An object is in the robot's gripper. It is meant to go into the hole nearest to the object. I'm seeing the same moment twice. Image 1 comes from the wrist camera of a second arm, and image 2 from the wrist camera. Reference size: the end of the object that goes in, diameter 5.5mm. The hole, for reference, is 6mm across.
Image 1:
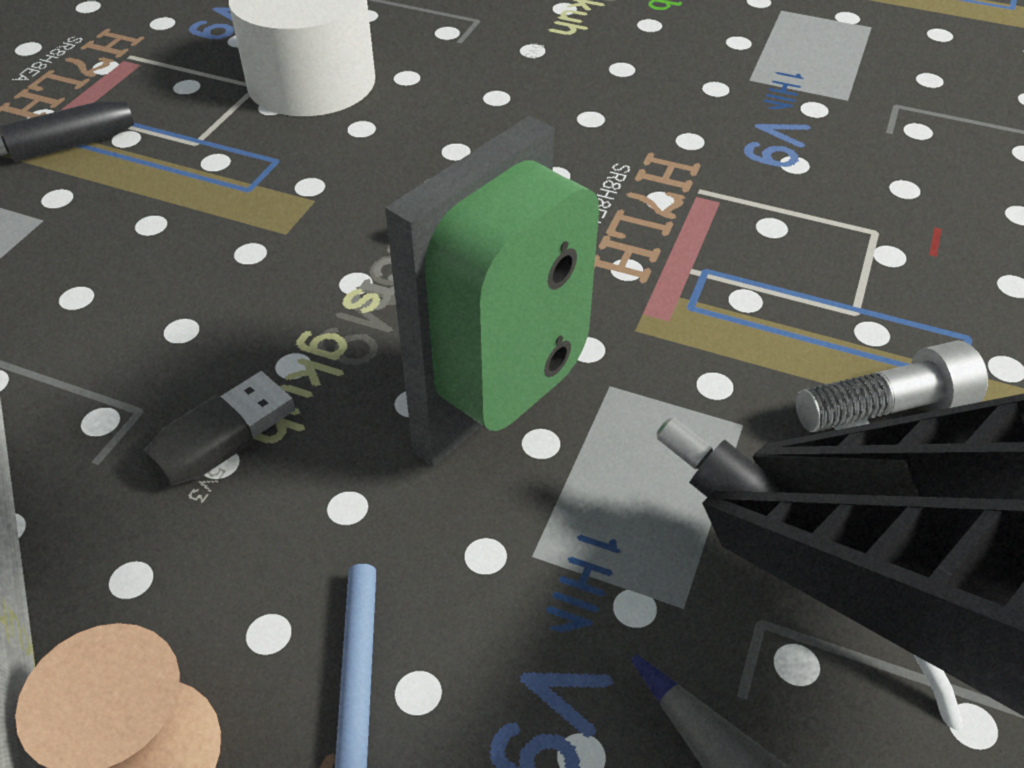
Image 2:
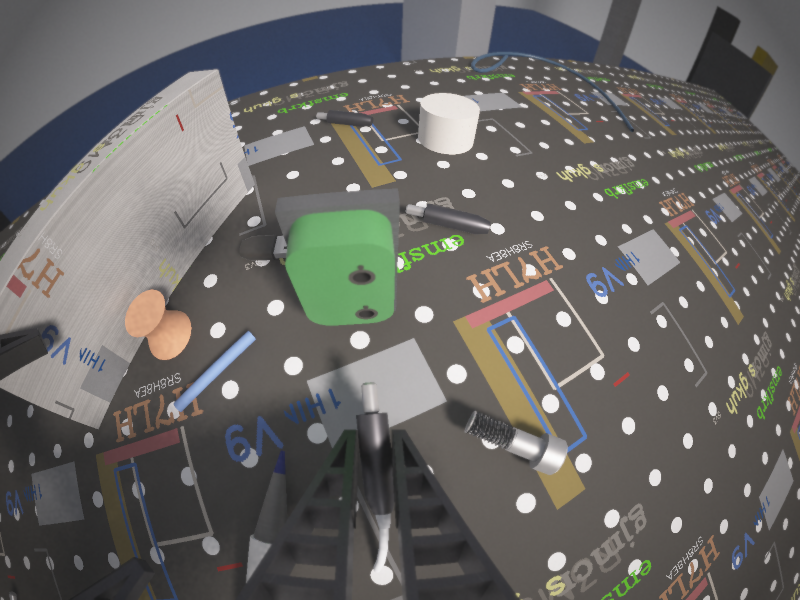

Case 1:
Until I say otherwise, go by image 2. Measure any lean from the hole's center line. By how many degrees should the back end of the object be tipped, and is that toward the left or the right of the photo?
2°, toward the left.
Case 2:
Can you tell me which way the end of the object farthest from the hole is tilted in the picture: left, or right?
Right
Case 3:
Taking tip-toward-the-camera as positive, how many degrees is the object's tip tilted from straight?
13 degrees
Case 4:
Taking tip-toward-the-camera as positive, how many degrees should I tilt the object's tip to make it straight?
-13 degrees
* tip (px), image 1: [662, 425]
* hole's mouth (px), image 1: [557, 358]
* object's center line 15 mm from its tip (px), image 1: [723, 474]
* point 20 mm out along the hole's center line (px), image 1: [634, 406]
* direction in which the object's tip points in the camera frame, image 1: [-0.74, -0.62, 0.26]
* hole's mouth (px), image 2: [366, 313]
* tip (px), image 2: [368, 382]
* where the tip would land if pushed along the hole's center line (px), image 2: [365, 313]
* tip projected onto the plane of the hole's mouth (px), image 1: [555, 359]
